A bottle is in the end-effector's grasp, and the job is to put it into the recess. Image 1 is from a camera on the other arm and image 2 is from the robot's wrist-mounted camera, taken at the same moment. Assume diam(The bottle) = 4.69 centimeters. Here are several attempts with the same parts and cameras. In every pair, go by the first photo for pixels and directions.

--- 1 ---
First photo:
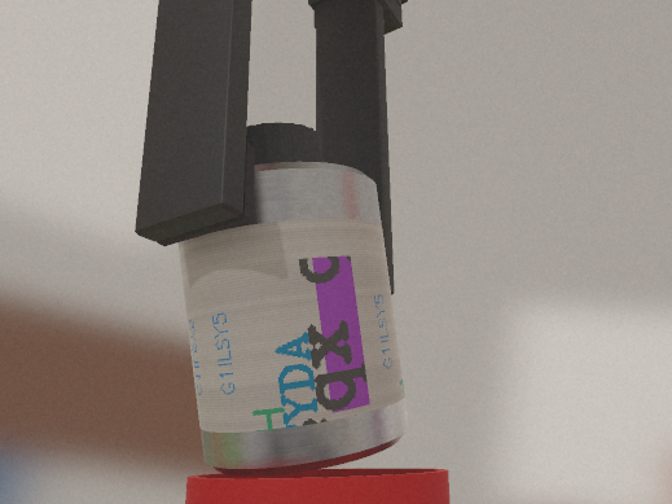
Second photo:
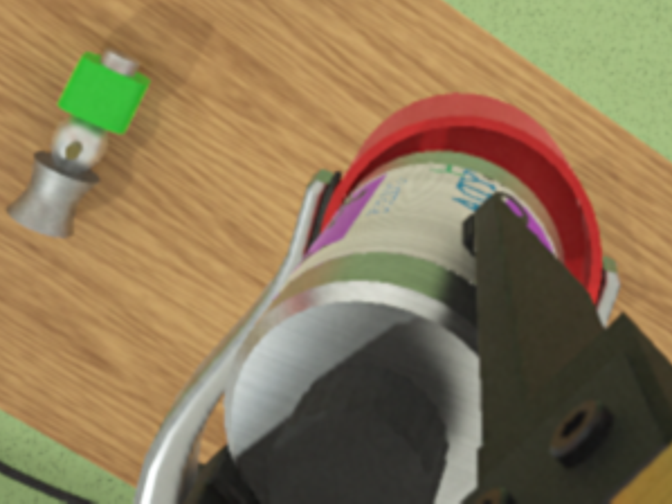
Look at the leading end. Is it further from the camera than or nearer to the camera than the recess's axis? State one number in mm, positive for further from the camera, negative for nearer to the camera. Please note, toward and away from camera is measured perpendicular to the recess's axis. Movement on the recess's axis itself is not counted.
0.3

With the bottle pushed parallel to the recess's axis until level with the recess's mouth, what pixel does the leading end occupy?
(309, 472)

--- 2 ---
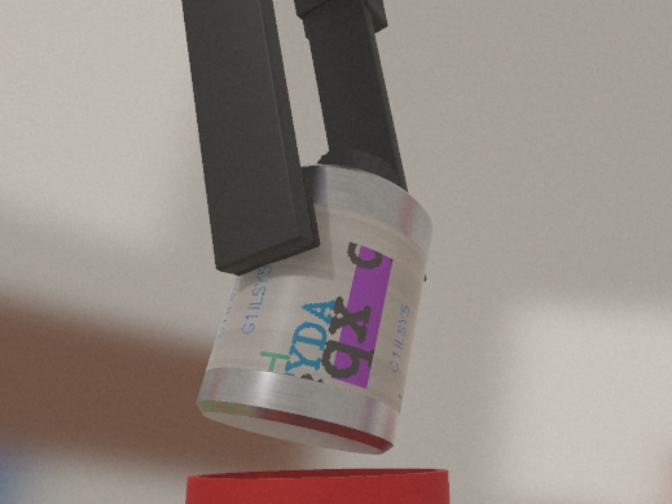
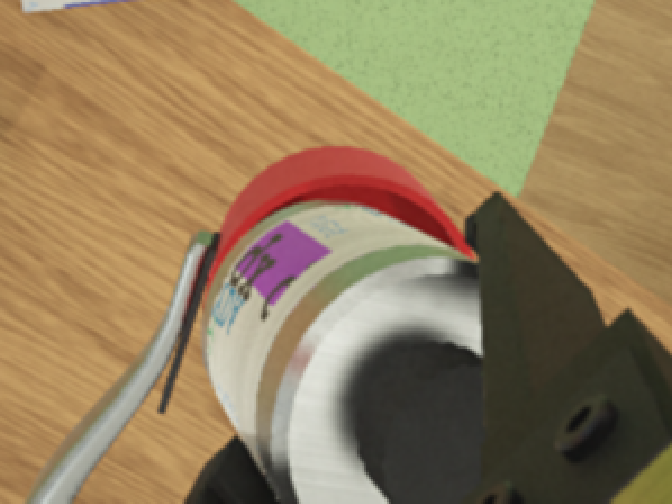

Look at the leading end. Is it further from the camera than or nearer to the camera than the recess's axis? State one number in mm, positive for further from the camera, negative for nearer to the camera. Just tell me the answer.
1.1

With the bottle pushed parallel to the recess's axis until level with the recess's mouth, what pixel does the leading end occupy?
(293, 473)

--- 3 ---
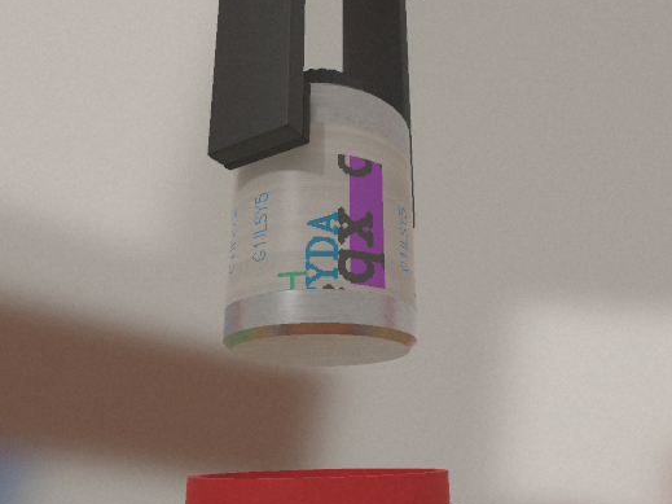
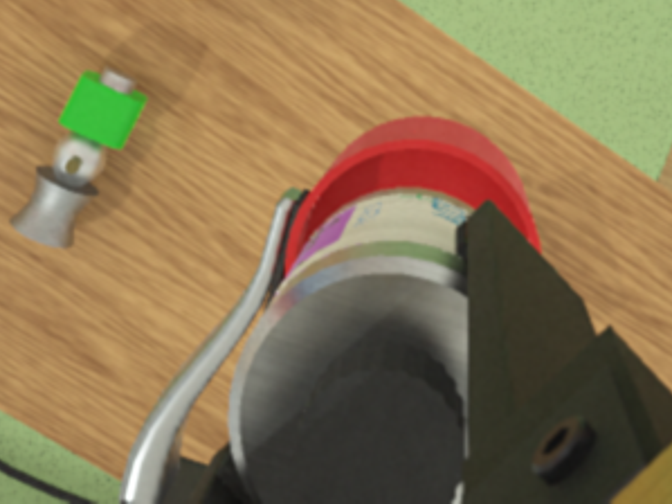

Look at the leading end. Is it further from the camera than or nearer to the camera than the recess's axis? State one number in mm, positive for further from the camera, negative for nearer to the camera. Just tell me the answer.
0.0

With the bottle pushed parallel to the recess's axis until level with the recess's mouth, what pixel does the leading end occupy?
(321, 472)

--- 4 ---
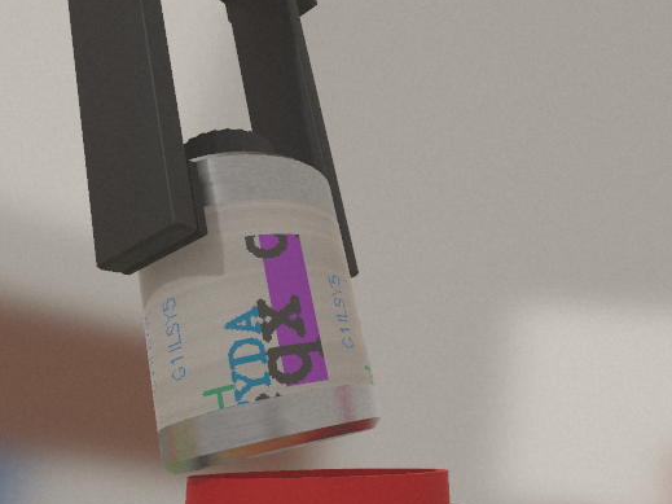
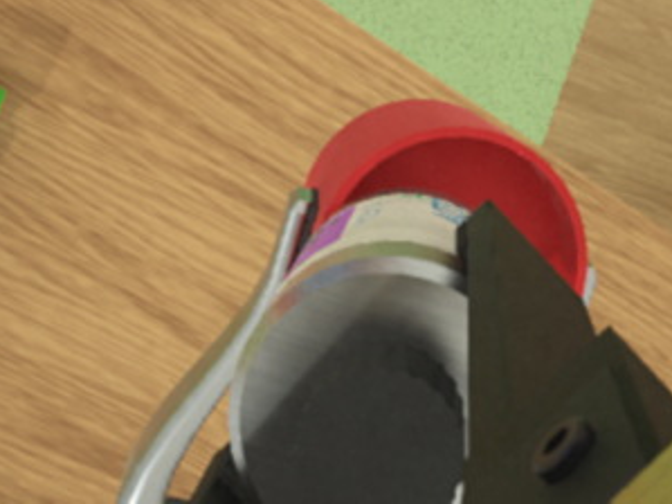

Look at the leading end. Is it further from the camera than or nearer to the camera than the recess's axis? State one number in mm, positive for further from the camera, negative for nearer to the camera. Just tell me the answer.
-6.9

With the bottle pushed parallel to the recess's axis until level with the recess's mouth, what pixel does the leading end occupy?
(278, 474)

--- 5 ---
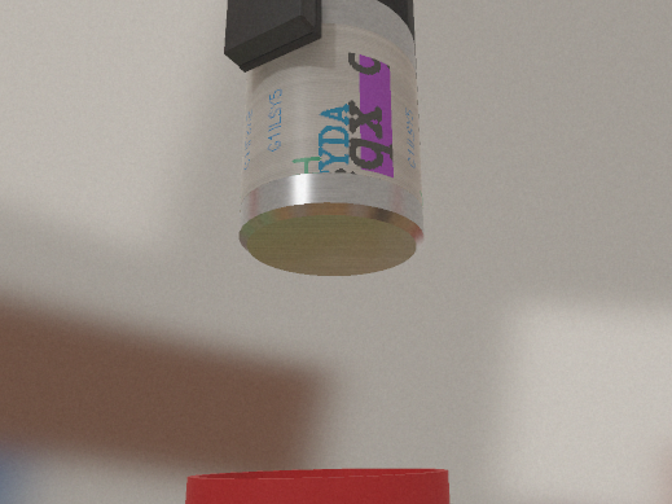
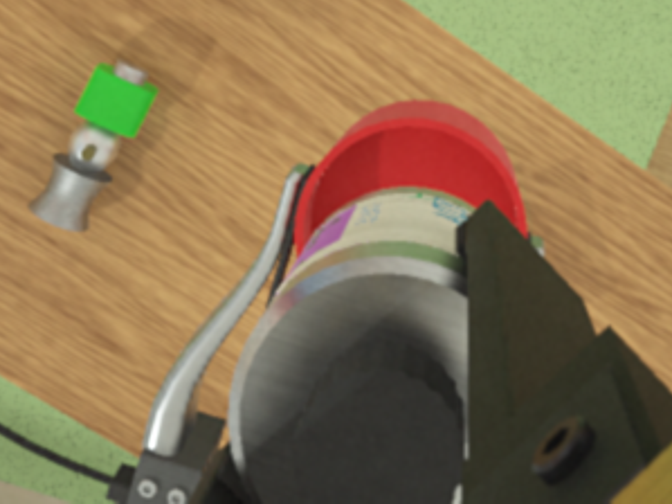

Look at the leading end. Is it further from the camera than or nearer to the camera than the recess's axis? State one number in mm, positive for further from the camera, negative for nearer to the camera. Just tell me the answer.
-1.1

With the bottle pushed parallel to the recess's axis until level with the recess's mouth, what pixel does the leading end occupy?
(332, 472)
